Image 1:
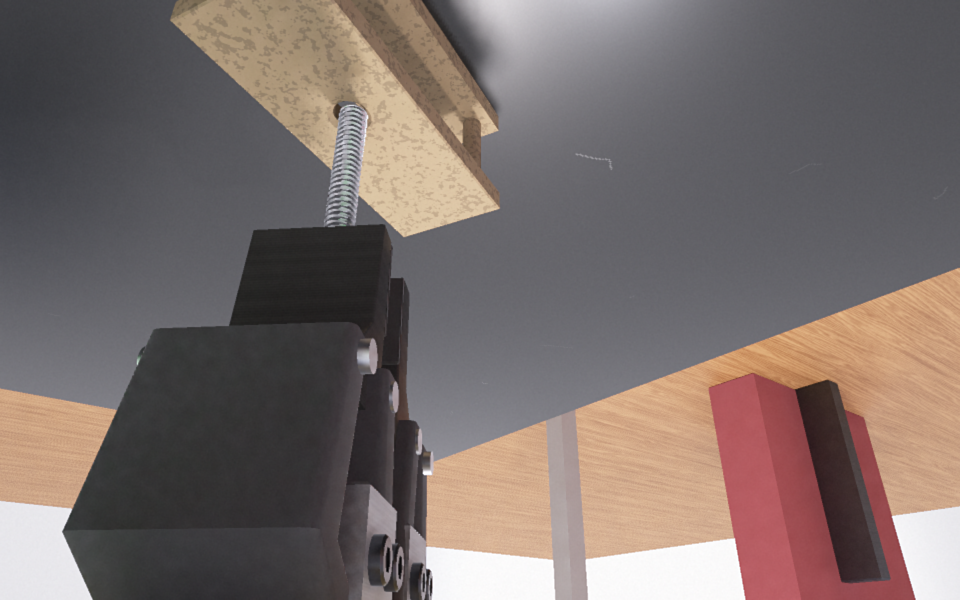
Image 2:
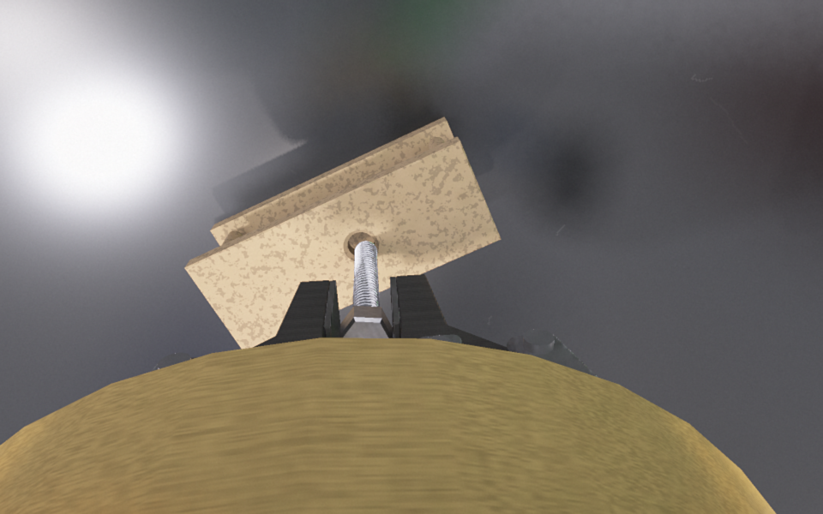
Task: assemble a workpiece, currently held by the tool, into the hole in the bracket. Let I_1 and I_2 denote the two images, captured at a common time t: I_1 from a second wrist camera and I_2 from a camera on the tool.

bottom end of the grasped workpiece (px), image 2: [366, 250]
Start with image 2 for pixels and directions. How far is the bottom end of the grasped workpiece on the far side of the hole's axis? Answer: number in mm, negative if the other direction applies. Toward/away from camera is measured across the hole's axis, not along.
1.1
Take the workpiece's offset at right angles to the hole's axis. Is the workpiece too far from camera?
Yes
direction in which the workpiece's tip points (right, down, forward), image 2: [-0.07, -0.41, 0.91]
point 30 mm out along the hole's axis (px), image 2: [359, 300]
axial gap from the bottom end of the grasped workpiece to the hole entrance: 0.2 mm
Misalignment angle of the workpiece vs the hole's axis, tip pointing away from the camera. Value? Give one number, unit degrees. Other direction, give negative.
0
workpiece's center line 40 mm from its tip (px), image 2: [366, 329]
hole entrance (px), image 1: [349, 117]
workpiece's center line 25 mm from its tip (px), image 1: [341, 208]
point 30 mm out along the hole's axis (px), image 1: [334, 233]
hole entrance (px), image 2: [361, 246]
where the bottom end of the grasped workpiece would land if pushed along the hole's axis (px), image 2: [366, 250]
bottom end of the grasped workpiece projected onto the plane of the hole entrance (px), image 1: [353, 112]
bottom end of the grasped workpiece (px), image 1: [353, 113]
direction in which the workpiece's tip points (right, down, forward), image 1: [0.00, -0.88, 0.48]
